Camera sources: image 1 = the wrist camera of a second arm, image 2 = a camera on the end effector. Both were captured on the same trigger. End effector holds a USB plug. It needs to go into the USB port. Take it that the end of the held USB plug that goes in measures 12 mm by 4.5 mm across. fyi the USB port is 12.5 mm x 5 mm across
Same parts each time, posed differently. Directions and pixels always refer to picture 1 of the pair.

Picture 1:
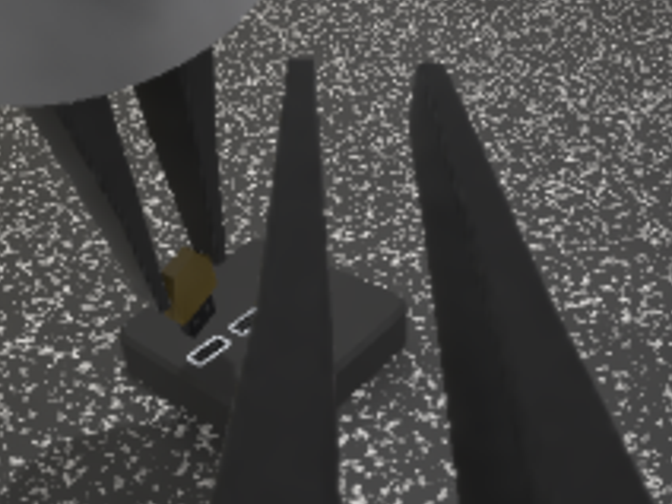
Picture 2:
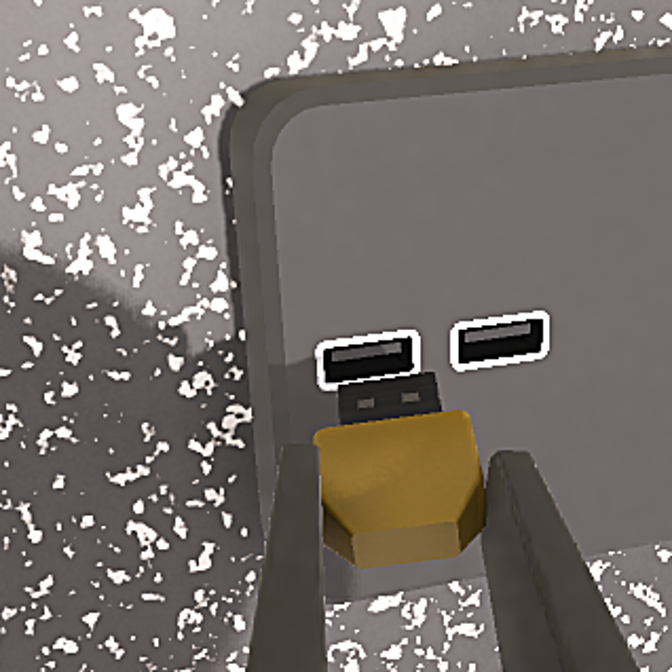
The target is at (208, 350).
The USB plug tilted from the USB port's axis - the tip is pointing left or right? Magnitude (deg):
6° right

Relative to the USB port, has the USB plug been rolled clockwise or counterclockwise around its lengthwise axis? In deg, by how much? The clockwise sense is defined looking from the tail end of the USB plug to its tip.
7° counterclockwise

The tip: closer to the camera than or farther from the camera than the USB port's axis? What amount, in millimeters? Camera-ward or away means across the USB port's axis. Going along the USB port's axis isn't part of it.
1.1 mm closer

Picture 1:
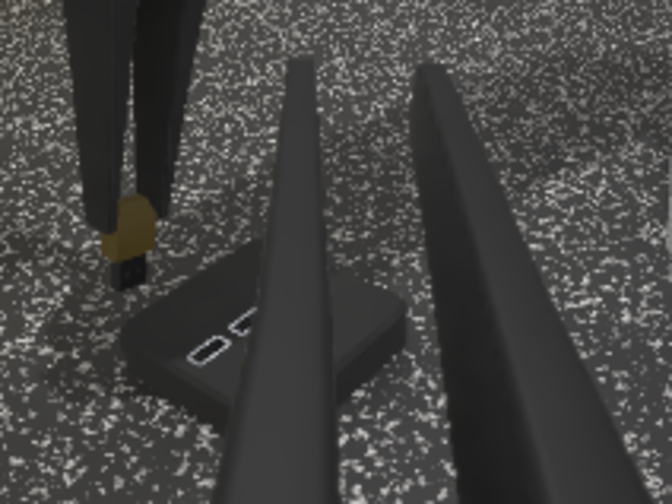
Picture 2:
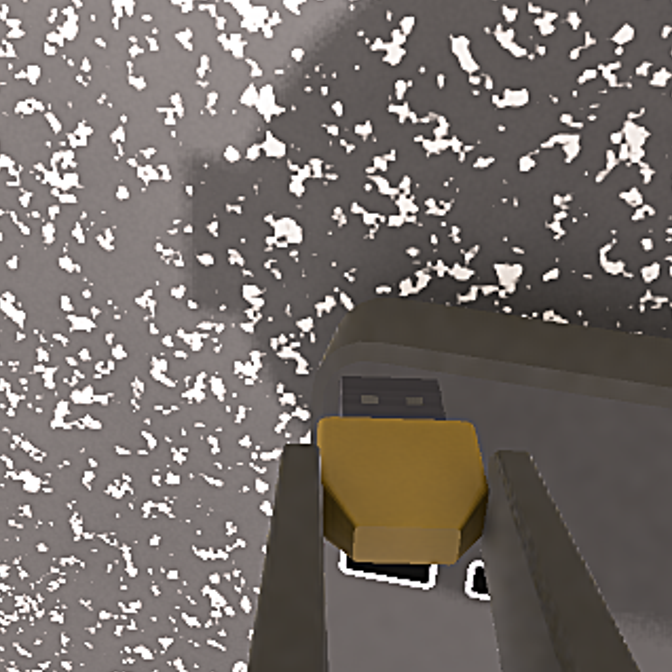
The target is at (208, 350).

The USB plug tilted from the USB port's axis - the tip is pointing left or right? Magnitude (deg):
10° left

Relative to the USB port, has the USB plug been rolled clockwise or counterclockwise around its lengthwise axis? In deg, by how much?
1° counterclockwise

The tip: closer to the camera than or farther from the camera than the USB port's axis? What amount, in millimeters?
27.3 mm farther

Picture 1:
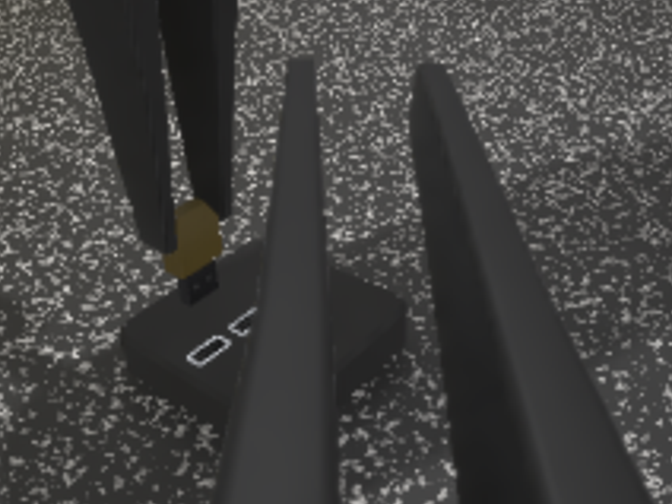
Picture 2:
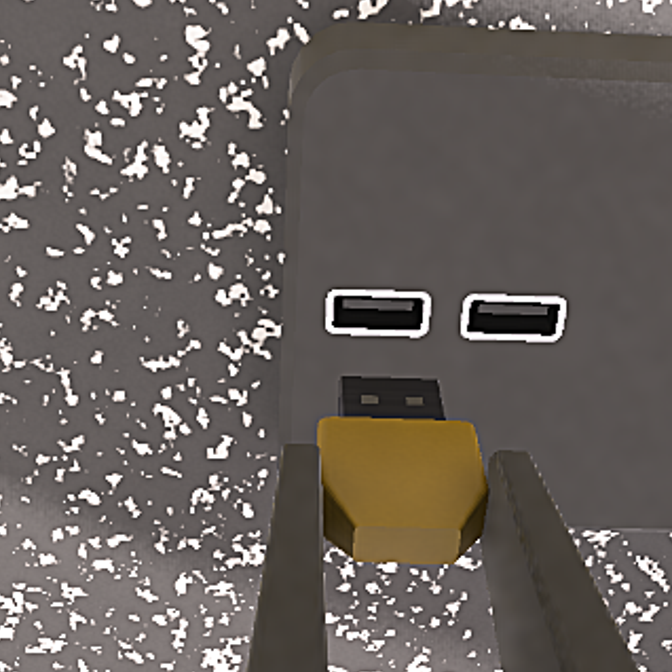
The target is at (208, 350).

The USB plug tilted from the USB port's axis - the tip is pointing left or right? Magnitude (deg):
0°

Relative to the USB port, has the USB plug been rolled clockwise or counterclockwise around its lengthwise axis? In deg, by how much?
0°

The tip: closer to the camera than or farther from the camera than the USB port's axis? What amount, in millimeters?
0.0 mm
